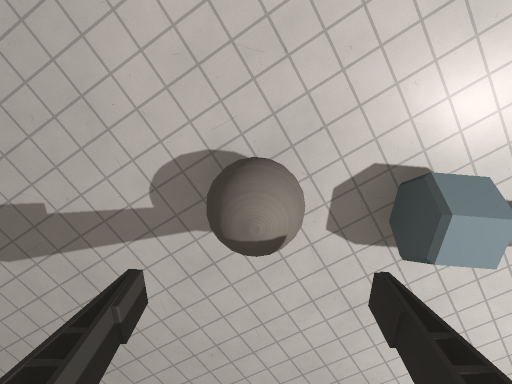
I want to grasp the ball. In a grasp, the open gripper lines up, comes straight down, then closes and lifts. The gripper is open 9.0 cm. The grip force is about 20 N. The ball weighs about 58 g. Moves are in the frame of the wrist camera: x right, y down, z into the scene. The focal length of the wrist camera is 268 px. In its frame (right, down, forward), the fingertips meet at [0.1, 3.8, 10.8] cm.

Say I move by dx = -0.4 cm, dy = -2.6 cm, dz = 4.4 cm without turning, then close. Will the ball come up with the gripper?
Yes.

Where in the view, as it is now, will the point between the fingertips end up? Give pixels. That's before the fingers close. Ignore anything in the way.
[249, 212]

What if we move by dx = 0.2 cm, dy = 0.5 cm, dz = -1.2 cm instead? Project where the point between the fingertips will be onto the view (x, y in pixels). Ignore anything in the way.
[264, 313]

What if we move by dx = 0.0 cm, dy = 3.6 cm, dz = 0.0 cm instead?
[257, 378]

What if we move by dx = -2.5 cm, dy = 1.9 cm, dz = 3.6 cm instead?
[211, 299]

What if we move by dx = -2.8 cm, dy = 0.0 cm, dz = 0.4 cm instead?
[190, 282]

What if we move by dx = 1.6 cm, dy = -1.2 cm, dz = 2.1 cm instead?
[291, 245]

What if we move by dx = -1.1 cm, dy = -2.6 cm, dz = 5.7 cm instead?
[239, 211]

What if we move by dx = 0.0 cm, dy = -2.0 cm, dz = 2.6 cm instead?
[257, 228]

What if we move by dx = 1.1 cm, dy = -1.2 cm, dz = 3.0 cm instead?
[278, 243]
